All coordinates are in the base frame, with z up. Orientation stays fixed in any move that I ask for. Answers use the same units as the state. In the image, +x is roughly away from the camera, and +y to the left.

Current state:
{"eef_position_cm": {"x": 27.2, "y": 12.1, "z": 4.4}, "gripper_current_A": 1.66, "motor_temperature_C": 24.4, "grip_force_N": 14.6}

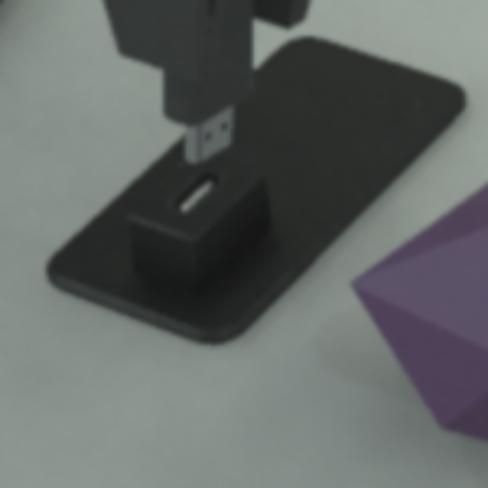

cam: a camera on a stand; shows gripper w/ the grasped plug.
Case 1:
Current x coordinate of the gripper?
27.2
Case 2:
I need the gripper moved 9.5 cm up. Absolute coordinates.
{"x": 27.2, "y": 12.1, "z": 13.9}
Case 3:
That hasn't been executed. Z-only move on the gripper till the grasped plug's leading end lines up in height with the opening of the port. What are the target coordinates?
{"x": 27.2, "y": 12.1, "z": 2.9}
